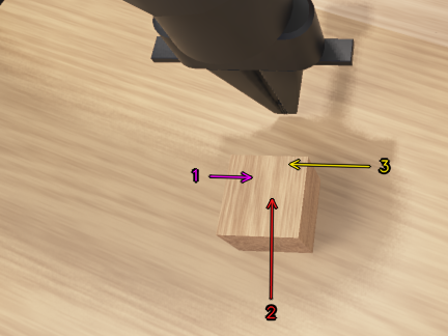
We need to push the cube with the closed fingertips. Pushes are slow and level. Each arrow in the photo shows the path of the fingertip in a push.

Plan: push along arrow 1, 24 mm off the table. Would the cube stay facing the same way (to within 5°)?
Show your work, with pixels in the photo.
The push goes from [210, 176] to [250, 177].
In the photo, it goes mostly right.
The center of mass is at [272, 205].
The push's line passes above the center of mass.
Pushing right, above the center of mass, turns it clockwise.
Answer: No.
